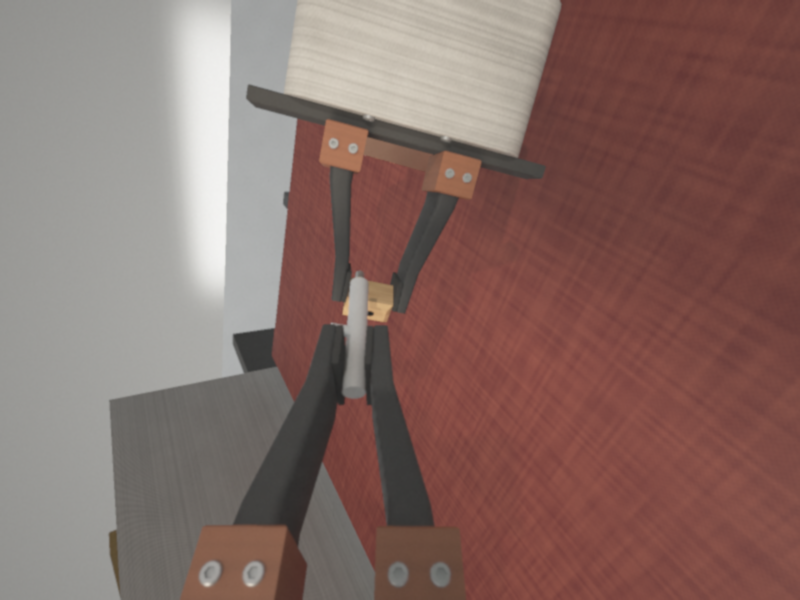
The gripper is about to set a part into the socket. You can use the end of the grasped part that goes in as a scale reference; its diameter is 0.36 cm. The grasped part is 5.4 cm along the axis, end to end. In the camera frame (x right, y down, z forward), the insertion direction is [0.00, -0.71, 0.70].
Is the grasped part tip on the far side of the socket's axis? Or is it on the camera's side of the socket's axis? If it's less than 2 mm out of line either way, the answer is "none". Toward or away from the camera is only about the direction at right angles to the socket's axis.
Camera's side
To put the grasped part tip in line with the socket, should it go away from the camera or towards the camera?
Away
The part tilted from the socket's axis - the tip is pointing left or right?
Left
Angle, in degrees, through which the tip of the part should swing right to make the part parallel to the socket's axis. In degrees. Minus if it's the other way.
2
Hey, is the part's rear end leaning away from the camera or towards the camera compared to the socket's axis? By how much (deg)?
0 degrees
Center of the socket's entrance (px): (370, 313)
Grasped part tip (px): (359, 273)
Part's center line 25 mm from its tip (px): (357, 320)
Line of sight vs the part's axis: 42 degrees
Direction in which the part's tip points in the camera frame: [-0.04, -0.71, 0.70]
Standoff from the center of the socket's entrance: 9 mm
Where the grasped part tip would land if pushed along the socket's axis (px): (361, 258)
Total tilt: 2 degrees
